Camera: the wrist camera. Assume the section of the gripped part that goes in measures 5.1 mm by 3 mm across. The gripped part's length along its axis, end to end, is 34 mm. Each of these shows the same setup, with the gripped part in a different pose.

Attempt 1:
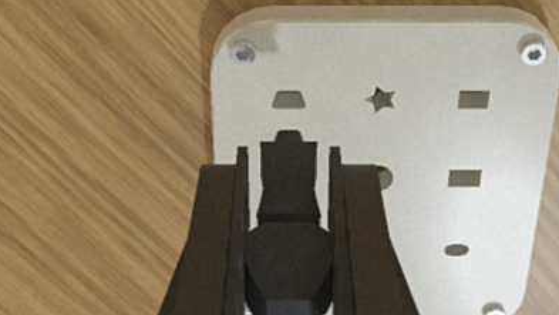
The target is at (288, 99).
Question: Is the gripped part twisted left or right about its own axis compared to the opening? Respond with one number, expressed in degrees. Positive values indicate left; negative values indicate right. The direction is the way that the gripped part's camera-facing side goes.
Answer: 0
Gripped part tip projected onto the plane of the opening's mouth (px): (288, 99)

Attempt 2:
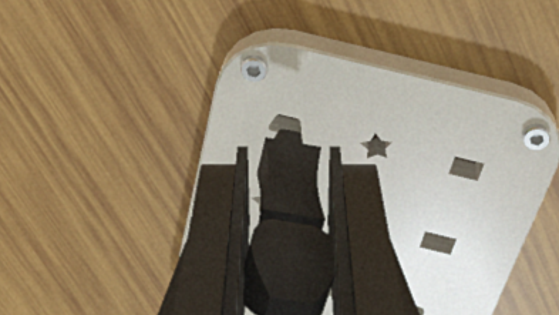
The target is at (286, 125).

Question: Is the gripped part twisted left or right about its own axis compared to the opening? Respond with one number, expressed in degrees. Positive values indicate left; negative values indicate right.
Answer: 0
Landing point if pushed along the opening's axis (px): (293, 107)

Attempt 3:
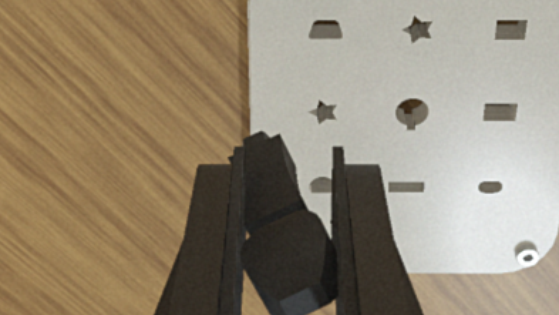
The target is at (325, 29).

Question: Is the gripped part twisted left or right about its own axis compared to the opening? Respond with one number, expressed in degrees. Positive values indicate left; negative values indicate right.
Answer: +21
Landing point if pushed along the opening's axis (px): (258, 85)

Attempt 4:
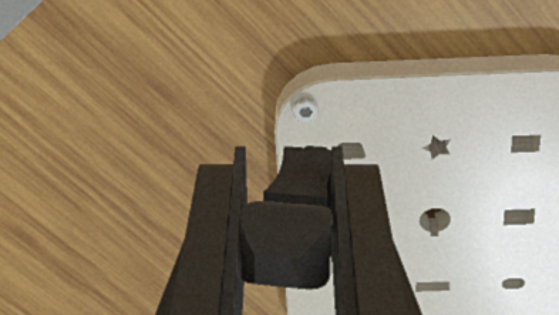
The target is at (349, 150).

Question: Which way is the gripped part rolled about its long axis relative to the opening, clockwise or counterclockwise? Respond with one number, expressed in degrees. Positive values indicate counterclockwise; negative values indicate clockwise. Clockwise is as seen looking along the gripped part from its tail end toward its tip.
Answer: -2
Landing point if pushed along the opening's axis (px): (314, 104)

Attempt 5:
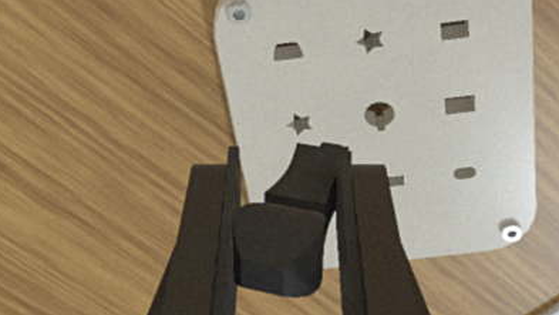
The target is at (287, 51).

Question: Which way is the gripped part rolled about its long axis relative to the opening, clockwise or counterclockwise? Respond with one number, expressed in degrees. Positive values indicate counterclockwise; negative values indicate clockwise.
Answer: -8
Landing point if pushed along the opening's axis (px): (325, 57)

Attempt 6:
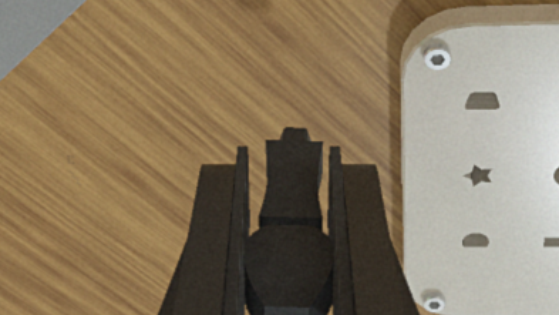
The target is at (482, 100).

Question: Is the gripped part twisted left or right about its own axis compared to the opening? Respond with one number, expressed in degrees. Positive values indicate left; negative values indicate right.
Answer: -4
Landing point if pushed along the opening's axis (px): (298, 96)
